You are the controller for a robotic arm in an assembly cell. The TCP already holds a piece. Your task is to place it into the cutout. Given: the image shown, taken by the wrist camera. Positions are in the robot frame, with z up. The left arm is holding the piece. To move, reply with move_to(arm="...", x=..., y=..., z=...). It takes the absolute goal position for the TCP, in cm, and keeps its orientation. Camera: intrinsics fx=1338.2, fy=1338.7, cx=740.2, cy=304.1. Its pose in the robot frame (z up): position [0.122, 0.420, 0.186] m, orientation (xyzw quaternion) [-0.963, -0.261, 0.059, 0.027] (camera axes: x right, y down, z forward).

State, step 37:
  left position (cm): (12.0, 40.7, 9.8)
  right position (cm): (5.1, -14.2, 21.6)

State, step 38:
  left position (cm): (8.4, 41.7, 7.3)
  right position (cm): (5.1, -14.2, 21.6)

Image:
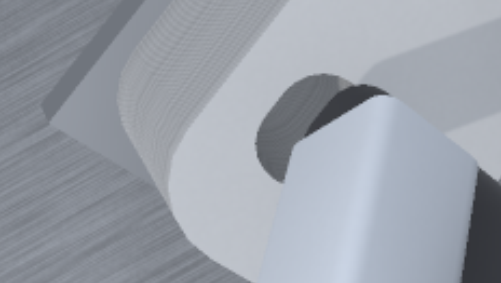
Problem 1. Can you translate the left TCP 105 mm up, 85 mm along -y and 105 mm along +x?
move_to(arm="left", x=18.9, y=33.2, z=17.8)
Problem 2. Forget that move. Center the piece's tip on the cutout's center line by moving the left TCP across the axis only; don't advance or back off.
move_to(arm="left", x=8.3, y=41.5, z=7.4)
